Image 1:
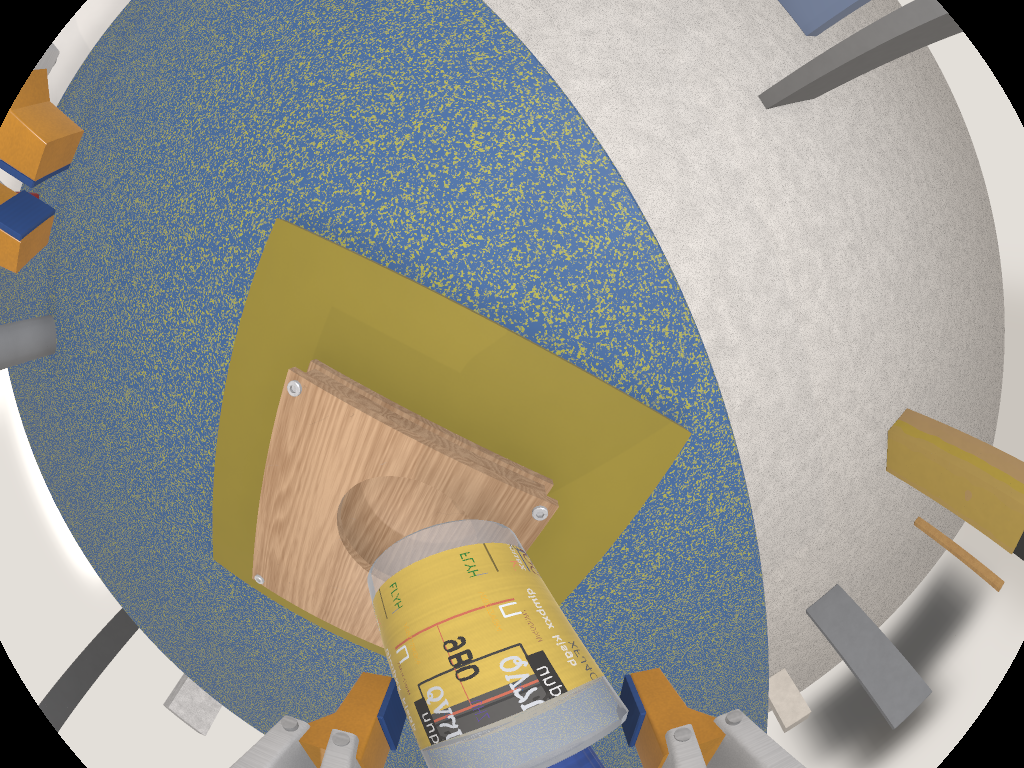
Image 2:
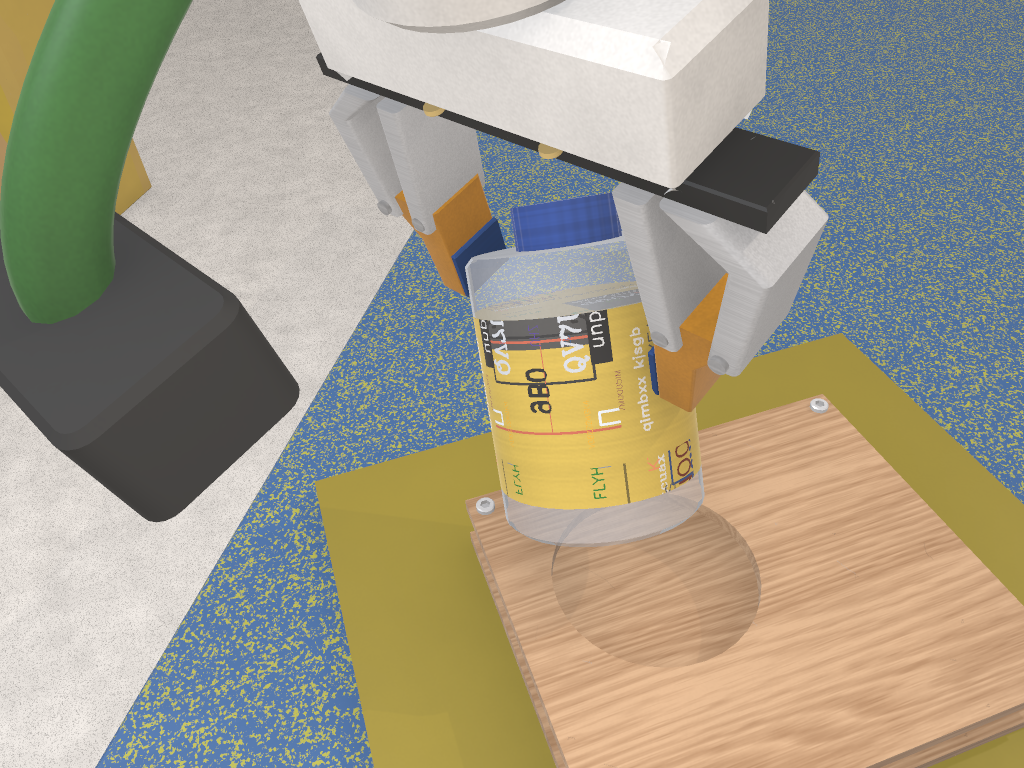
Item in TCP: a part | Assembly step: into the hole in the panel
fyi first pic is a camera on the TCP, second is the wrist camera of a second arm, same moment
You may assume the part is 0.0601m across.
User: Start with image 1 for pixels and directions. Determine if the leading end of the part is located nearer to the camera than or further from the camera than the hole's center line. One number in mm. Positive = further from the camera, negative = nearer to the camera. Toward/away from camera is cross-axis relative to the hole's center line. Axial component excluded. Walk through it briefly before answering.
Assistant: Image 1: leading end at [444, 566], hole at [404, 539]
Image 2: leading end at [604, 506], hole at [654, 571]
Let g be the gap along the axis, d the offset away from image 1's camera, and s the offset to the right in image 1
s ≈ 18.5 mm
In image 1 it looks 4.1 mm out along the axis: 0.67 g + 0.74 d - 0.06 s = 4.1
In image 2 it looks -17.2 mm across the axis (right is positive): 0.76 d - 0.65 s = -17.2
Solving: g = 15.3 mm, d = -6.8 mm
So: -6.8
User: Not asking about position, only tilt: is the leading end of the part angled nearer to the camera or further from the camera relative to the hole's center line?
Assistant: nearer
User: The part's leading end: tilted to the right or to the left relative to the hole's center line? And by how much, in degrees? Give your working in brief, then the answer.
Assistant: Leading end at [444, 566]
50 mm back along its center line: [497, 684]
If it were straight, that would be at [421, 677]
The difference has a component of 81.0 px to the right
At about 3.36 px/mm, that's 81.0 / 3.36 = 24.1 mm
Its back end leans asin(24.1 / 50) = 29° that way, so its leading end points to the left
So: left, 29°
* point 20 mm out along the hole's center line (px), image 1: [392, 570]
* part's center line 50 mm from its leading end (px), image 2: [582, 346]
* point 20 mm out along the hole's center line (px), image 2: [659, 531]
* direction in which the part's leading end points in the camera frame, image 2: [0.15, 0.96, 0.22]
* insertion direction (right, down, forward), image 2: [0.06, 0.73, 0.68]
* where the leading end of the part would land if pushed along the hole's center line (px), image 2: [602, 537]
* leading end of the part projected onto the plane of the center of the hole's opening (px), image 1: [449, 542]
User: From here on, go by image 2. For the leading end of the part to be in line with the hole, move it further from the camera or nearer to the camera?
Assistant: nearer
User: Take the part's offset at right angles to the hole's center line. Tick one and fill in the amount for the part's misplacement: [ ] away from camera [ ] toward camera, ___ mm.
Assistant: Away from camera, 10.6 mm
